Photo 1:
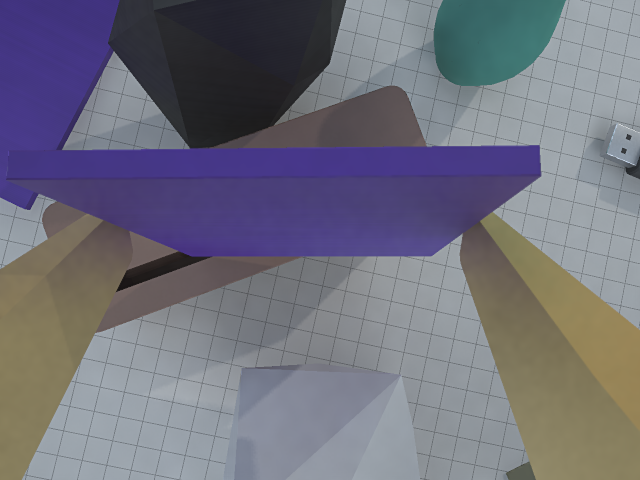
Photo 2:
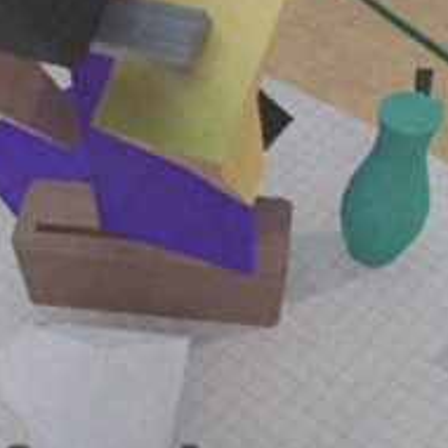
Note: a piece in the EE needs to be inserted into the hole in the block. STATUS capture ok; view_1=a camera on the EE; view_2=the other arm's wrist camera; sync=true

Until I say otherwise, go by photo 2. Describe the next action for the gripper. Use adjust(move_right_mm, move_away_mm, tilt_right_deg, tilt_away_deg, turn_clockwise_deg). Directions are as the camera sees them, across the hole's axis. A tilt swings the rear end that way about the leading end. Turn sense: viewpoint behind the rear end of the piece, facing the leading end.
adjust(-21.7, 15.7, 2, -9, -21)
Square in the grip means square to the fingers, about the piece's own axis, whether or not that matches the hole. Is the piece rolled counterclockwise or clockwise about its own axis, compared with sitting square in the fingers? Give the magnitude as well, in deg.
0°
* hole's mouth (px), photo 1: [213, 247]
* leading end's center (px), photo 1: [310, 249]
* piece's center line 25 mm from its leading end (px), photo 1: [303, 235]
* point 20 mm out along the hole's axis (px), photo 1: [202, 244]
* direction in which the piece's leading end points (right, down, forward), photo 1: [0.05, 0.15, 0.99]
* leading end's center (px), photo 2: [174, 249]
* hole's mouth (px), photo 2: [116, 233]
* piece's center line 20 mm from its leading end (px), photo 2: [170, 206]
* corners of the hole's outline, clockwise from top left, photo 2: [36, 222], [200, 236], [198, 245], [34, 231]
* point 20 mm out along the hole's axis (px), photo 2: [110, 197]
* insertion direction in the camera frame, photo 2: [0.05, 0.56, 0.82]
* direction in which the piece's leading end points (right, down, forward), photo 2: [0.10, 0.68, 0.73]
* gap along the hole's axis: 5.9 mm
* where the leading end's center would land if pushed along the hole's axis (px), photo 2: [175, 259]
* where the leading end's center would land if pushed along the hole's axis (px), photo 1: [309, 250]
